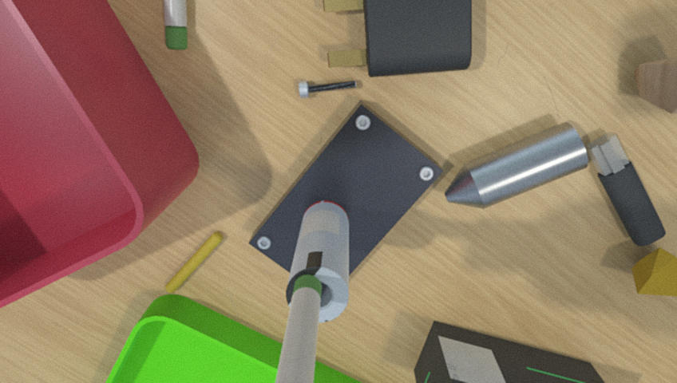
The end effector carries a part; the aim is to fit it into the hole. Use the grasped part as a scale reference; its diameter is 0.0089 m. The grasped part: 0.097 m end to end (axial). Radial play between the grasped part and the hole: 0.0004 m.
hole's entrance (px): (317, 296)
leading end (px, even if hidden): (308, 285)
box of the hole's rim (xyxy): [302, 282, 331, 308]
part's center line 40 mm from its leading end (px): (297, 359)
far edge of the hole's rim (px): (315, 308)
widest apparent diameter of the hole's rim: 29 px
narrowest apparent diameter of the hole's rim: 26 px
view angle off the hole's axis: 30°
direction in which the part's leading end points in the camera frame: [0.01, -0.29, 0.96]
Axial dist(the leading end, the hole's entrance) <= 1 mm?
yes
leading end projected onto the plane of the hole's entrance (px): (308, 285)
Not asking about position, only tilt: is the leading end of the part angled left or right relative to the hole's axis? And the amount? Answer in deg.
0°
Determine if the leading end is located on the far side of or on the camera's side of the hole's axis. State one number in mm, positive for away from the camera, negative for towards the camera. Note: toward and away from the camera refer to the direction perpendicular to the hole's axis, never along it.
-3.5
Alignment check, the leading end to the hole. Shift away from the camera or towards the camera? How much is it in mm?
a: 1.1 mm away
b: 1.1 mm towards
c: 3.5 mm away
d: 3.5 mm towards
c
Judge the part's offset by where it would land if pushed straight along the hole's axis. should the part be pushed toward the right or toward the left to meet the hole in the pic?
toward the right
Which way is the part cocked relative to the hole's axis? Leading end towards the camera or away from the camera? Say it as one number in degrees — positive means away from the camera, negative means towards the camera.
+1
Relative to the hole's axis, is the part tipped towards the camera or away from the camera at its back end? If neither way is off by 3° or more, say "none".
none
